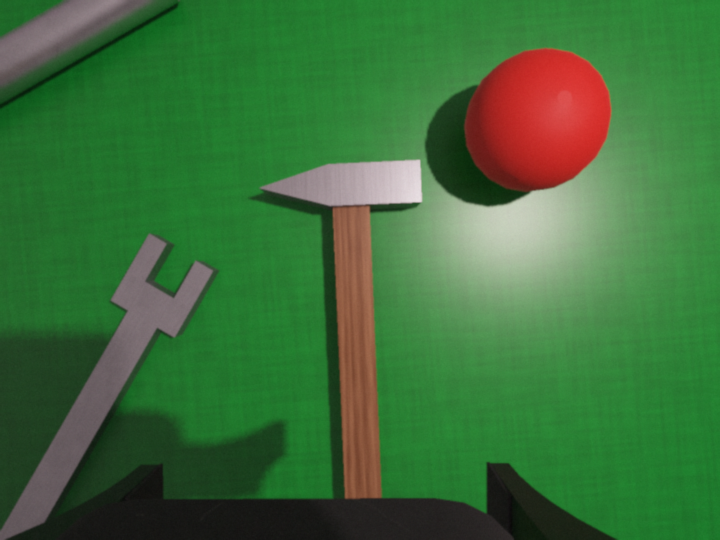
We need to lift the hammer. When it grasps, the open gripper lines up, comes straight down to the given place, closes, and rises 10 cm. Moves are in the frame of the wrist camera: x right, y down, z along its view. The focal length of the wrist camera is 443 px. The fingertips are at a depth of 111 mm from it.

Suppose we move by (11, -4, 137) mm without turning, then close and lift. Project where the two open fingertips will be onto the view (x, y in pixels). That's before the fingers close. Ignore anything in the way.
(291, 363) and (436, 362)

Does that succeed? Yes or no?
No

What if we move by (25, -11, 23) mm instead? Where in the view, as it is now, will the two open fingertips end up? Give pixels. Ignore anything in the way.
(278, 422) and (546, 420)

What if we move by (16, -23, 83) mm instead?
(284, 348) and (469, 347)

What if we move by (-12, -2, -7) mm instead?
(100, 503) and (446, 502)

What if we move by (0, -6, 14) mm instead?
(186, 448) and (472, 446)

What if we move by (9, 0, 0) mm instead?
(198, 496) and (521, 494)
